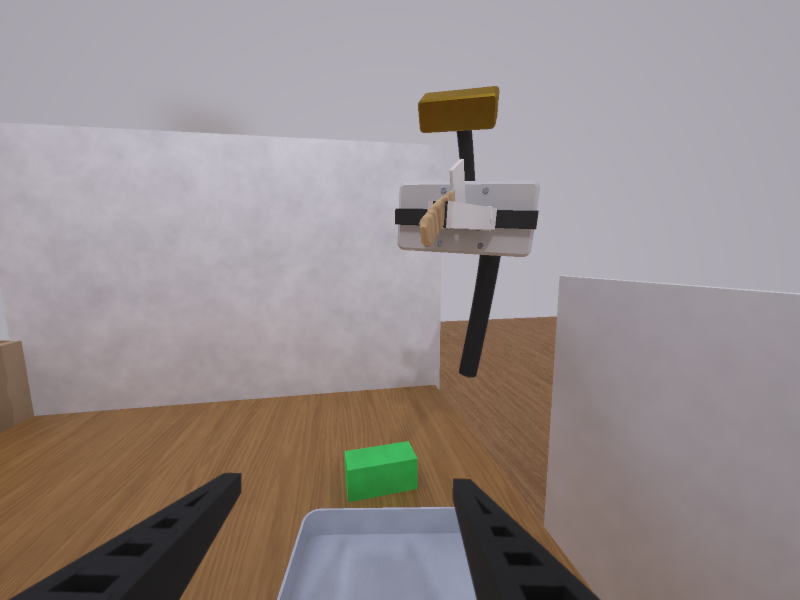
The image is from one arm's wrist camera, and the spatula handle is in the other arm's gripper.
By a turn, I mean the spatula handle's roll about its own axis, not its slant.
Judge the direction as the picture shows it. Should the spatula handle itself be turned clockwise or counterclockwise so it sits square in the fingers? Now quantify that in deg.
5.4° clockwise
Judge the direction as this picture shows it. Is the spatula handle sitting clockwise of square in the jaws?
no
